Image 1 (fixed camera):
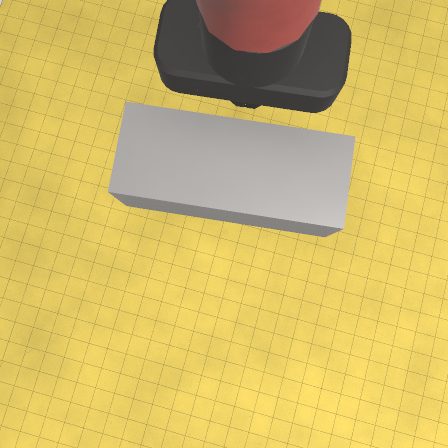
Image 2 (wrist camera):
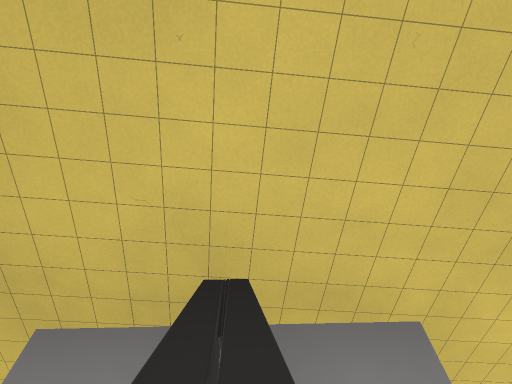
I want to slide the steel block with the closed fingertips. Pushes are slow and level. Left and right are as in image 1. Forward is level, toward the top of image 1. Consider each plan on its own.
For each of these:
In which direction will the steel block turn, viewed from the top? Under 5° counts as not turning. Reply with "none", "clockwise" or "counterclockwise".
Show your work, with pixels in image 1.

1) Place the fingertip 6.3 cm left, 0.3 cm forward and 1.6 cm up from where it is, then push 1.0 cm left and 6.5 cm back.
Center of mass: [231, 173]
Path: [161, 90] to [144, 177]
Looking along the push, its line passes 6.1 cm right of the center of mass.
Pushing on the right turns it counterclockwise.
Answer: counterclockwise

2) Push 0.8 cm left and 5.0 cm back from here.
Center of mass: [231, 173]
Path: [245, 103] to [235, 166]
Looking along the push, its line passes 0.2 cm left of the center of mass.
That leaves almost no lever to turn it.
Answer: none
